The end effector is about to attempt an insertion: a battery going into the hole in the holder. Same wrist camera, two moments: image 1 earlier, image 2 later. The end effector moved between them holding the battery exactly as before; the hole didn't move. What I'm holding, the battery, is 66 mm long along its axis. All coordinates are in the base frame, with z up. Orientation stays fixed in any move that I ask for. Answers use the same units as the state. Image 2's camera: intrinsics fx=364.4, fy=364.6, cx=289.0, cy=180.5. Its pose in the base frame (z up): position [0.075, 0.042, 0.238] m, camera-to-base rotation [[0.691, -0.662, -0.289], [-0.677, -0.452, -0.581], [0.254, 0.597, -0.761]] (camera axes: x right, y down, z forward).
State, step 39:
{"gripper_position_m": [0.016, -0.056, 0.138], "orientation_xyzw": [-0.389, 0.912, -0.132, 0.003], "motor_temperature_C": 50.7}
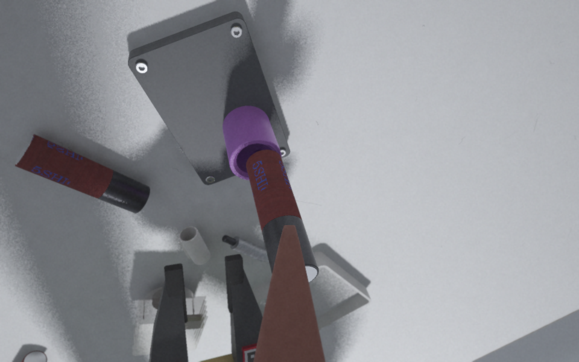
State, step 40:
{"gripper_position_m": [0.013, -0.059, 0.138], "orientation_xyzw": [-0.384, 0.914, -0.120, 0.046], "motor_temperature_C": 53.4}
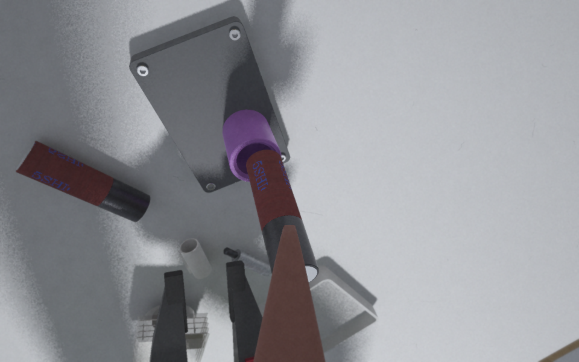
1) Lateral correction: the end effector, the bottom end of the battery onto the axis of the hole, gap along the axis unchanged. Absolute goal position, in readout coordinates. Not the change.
[0.011, -0.056, 0.138]

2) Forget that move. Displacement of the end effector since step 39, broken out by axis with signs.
[-0.003, -0.003, 0.000]

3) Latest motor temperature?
53.4 C
